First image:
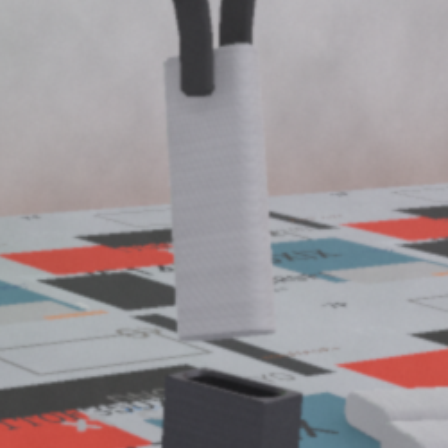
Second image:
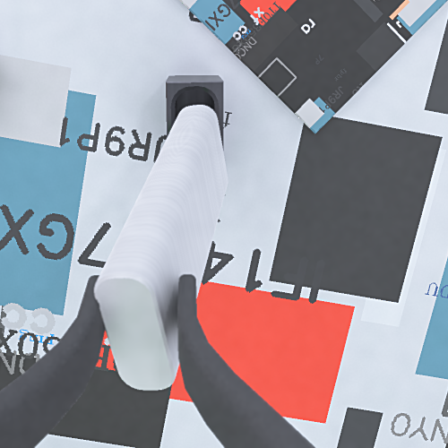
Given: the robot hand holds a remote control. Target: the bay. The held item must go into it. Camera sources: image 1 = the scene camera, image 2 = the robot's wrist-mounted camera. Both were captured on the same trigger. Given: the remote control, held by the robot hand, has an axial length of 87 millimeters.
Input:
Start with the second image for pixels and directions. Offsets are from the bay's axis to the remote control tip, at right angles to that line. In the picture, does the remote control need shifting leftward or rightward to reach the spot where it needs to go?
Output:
It needs shifting leftward.
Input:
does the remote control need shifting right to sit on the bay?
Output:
no
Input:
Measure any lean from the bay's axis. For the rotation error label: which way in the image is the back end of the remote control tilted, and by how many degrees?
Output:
Left, 10°
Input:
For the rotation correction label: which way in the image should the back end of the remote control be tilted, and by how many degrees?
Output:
Right, 10°
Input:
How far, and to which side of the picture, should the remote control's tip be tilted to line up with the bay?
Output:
10° to the left
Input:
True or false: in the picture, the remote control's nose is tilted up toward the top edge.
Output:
True
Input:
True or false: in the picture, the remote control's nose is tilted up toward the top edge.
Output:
True
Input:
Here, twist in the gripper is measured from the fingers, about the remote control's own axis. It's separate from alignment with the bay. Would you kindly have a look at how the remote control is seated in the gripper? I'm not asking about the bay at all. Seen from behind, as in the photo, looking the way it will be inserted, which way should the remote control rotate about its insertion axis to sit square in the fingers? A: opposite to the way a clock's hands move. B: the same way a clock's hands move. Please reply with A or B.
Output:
B
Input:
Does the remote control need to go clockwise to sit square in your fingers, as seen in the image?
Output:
Yes
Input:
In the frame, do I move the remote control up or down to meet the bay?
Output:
up
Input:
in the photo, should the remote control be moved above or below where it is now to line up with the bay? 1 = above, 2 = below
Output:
1
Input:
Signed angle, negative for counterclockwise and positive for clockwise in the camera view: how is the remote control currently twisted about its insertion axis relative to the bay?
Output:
-8°
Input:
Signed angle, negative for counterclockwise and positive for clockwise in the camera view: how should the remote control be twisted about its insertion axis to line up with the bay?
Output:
8°
